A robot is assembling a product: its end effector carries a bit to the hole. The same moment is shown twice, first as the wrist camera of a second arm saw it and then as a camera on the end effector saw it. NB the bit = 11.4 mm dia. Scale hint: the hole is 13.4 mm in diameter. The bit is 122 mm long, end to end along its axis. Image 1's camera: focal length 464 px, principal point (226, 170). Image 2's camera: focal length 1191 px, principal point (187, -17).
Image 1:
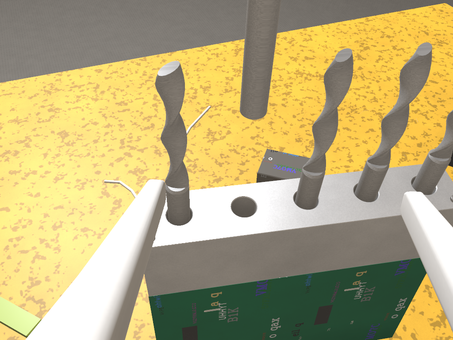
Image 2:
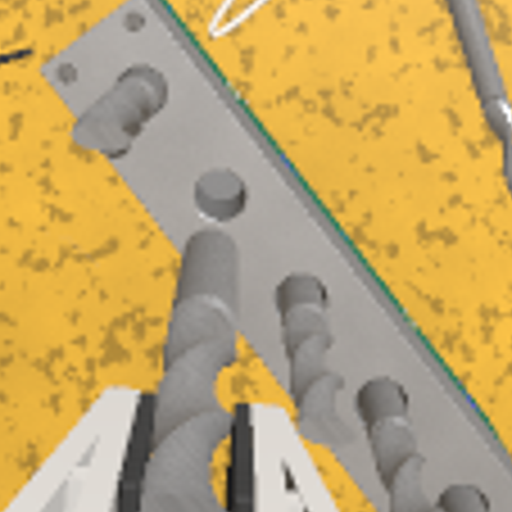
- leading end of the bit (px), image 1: (253, 112)
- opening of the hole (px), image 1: (244, 206)
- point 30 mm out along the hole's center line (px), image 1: (247, 168)
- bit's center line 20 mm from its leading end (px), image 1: (256, 73)
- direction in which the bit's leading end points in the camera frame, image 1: [-0.03, 0.67, 0.74]
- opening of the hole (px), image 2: (220, 196)
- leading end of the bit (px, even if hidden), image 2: (210, 254)
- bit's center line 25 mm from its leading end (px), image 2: (207, 285)
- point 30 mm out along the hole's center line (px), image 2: (218, 218)
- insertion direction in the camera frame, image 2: [0.04, 0.00, 1.00]
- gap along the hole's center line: 66.4 mm
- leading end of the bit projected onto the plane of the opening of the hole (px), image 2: (216, 196)
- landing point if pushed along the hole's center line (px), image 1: (243, 208)
